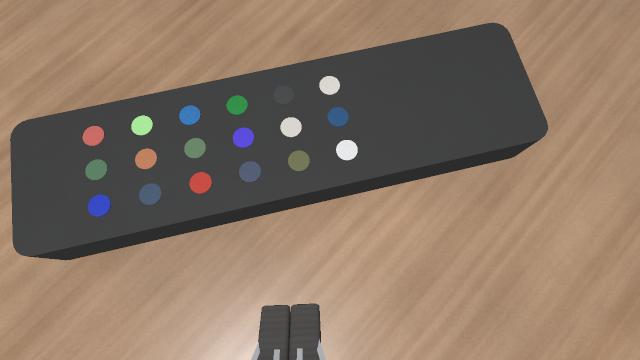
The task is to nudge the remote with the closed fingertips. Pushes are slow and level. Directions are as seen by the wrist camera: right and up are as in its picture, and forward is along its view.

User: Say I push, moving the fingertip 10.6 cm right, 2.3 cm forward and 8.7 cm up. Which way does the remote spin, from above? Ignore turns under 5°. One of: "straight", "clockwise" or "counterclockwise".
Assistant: counterclockwise
